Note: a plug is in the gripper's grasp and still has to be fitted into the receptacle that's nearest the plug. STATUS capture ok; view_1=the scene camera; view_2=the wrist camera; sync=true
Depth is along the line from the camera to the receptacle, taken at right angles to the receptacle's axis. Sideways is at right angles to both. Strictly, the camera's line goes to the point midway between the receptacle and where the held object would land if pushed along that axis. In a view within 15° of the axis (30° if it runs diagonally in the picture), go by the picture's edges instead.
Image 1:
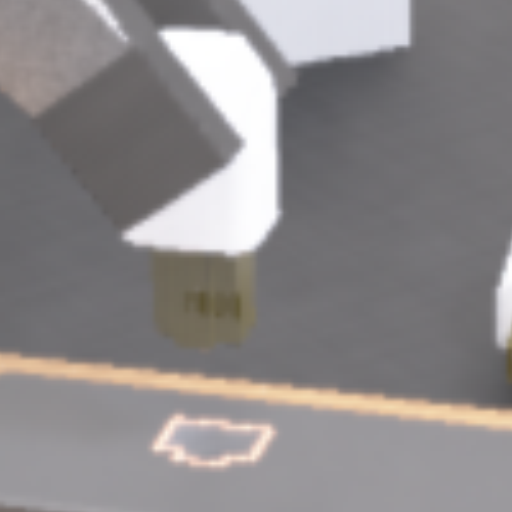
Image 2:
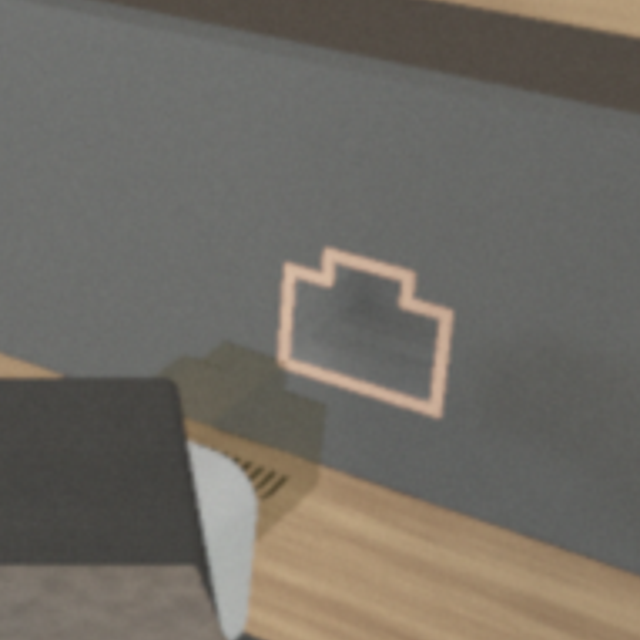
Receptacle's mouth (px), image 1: (213, 439)
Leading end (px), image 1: (205, 330)
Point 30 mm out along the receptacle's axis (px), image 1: (203, 238)
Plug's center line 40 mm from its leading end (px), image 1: (190, 50)
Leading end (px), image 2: (251, 418)
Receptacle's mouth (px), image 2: (362, 339)
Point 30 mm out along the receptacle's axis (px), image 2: (151, 512)
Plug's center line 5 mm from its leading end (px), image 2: (215, 447)
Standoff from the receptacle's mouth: 17.0 mm
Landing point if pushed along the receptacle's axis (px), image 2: (363, 327)
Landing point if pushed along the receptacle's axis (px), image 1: (211, 442)

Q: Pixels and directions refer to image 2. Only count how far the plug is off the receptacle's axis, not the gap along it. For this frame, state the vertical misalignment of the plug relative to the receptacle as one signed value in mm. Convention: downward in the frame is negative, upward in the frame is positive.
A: +0.6 mm

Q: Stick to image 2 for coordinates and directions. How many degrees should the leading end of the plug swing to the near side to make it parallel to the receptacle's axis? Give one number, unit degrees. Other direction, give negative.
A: 0

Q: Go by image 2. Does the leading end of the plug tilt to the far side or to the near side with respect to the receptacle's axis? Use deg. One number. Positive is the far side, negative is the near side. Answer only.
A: 0
